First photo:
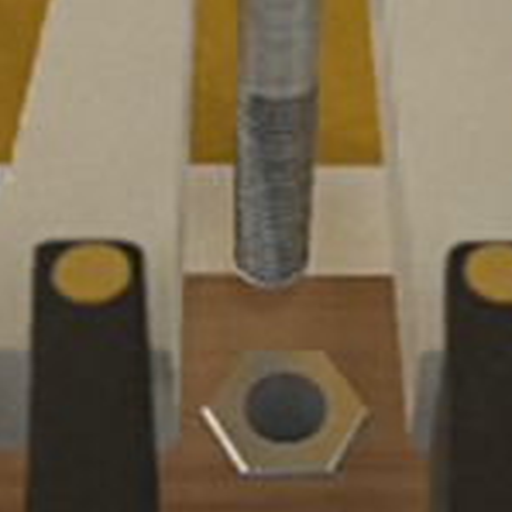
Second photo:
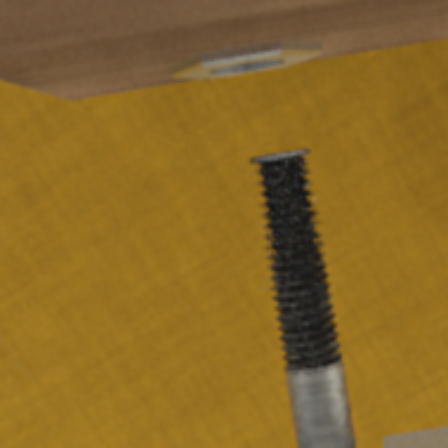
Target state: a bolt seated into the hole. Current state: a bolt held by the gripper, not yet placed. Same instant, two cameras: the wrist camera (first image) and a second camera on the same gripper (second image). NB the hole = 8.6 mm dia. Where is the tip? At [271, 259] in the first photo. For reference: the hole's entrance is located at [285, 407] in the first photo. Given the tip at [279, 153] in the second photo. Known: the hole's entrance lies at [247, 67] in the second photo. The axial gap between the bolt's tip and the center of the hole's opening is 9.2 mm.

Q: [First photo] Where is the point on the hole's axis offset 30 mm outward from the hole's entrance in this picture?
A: [295, 204]
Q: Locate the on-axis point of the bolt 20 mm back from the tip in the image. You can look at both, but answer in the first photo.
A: [276, 120]
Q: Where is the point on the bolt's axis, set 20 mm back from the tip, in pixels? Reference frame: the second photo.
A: [305, 315]
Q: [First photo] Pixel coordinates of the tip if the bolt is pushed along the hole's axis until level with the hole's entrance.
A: [269, 317]
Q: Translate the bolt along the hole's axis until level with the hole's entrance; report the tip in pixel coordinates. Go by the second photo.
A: [266, 73]
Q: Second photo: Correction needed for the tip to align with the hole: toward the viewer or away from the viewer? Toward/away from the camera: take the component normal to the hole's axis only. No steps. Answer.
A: Toward
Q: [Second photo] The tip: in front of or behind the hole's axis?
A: Behind
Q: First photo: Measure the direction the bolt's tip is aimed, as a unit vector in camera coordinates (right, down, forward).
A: [-0.04, 0.79, 0.61]
